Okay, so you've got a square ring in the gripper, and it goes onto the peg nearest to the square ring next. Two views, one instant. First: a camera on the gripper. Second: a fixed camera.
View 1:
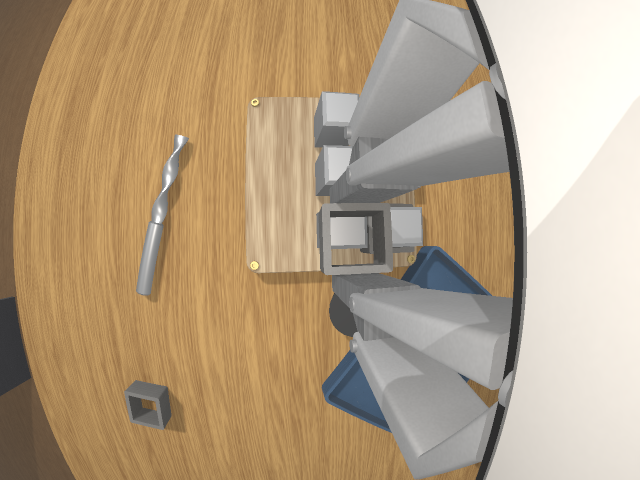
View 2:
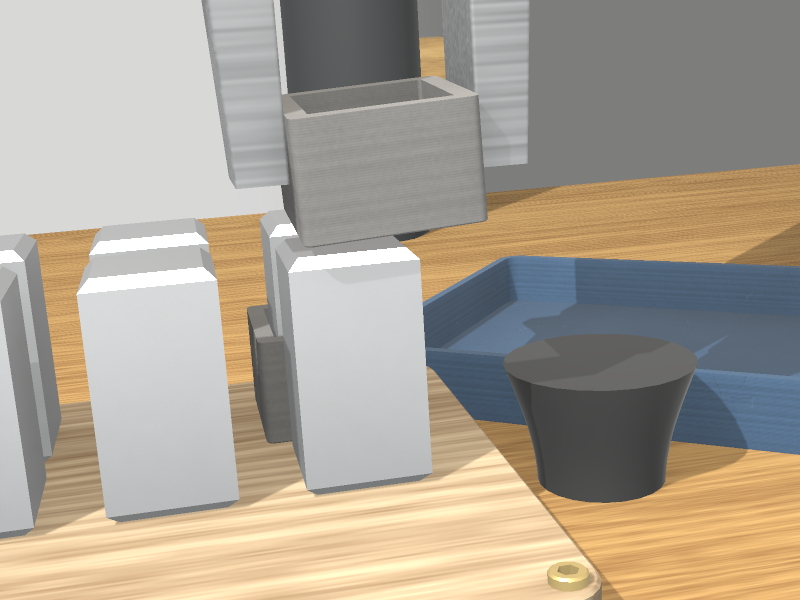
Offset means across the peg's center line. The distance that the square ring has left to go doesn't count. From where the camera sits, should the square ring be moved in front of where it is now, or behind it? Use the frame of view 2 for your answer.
in front
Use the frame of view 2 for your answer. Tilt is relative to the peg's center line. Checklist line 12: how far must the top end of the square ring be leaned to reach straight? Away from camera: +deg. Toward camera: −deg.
4.1°
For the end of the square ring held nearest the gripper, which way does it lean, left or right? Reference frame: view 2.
left
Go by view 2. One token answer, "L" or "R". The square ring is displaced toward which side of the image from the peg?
R
